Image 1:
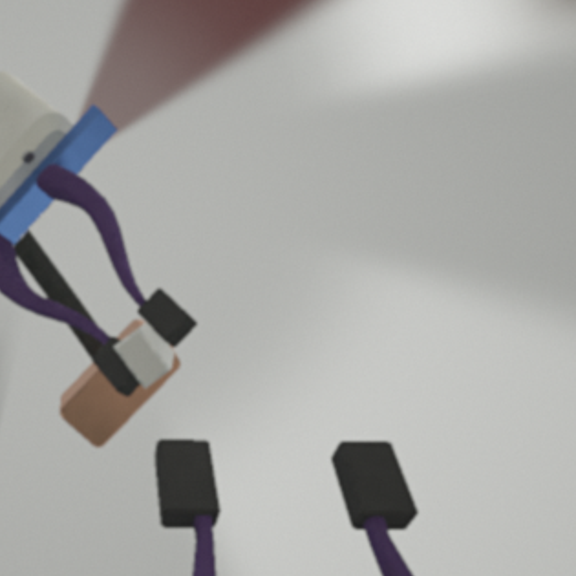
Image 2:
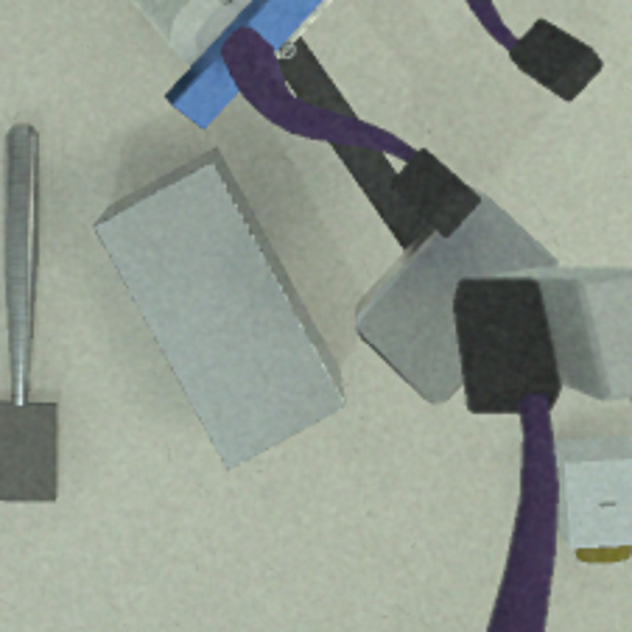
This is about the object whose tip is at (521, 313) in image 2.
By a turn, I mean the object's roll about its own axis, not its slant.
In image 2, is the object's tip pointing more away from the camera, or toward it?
Away
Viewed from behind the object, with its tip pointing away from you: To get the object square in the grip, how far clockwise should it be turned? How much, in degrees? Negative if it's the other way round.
10
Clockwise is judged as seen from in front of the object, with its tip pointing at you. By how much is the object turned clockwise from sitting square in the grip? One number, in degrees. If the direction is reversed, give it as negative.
10
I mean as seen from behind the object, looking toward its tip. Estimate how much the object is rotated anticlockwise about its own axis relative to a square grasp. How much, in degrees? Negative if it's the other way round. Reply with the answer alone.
10
